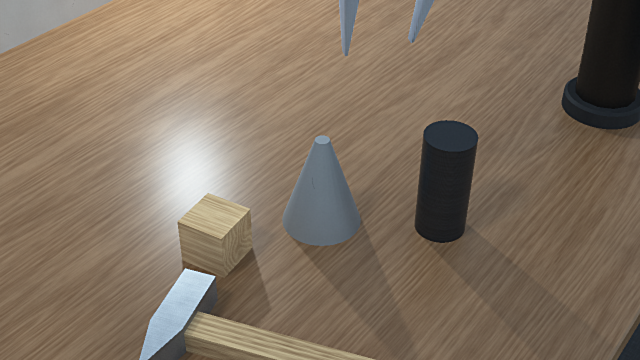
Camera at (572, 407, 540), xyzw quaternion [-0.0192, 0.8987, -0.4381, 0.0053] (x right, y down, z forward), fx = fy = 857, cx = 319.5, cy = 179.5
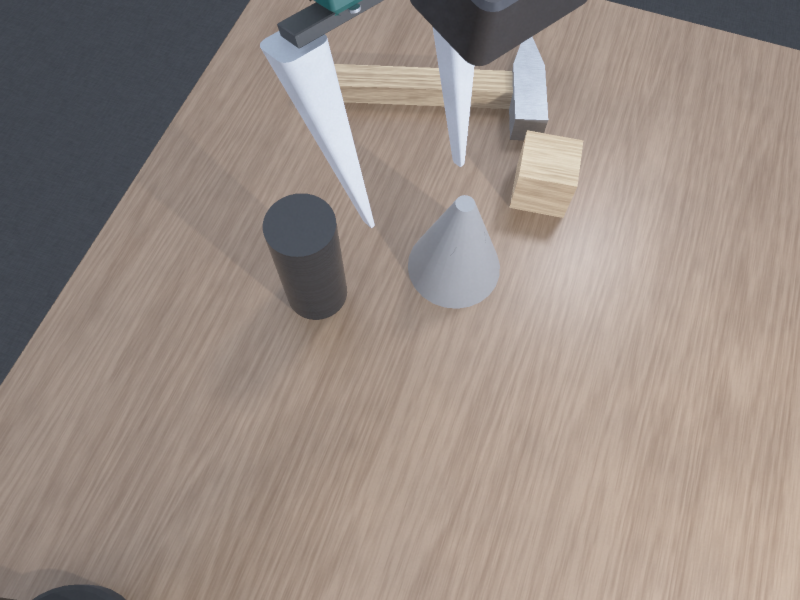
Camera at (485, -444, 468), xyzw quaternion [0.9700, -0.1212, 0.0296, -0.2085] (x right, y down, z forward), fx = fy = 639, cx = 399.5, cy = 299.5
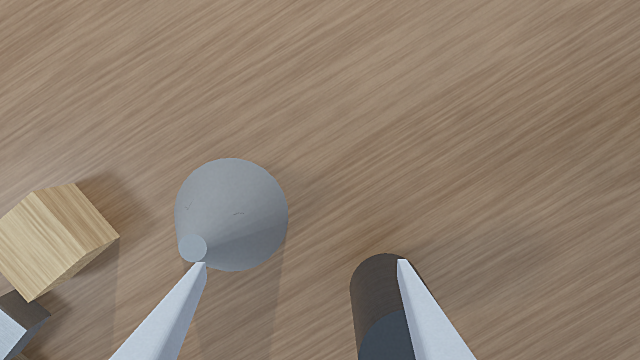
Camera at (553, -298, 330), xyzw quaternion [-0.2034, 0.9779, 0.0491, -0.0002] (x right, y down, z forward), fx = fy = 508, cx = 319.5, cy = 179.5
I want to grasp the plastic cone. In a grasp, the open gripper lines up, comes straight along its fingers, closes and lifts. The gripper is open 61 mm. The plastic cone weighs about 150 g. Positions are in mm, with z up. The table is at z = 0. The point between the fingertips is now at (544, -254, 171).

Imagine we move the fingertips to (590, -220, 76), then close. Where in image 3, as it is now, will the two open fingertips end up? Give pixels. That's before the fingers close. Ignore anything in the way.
(142, 244) and (261, 242)

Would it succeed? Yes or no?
Yes

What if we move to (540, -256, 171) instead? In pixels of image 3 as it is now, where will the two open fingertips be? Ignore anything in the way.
(222, 269) and (413, 266)

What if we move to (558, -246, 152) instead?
(177, 260) and (346, 257)

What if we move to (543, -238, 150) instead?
(206, 296) and (373, 293)

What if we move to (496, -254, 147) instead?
(342, 303) and (508, 301)
